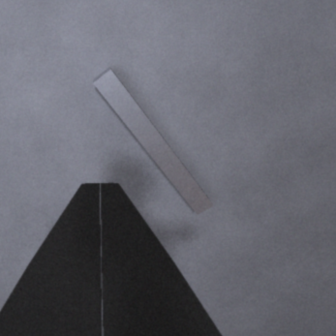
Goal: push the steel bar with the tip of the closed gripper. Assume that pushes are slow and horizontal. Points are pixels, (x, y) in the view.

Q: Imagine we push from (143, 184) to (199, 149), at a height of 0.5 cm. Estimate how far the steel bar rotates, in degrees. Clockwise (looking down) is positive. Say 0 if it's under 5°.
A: -30
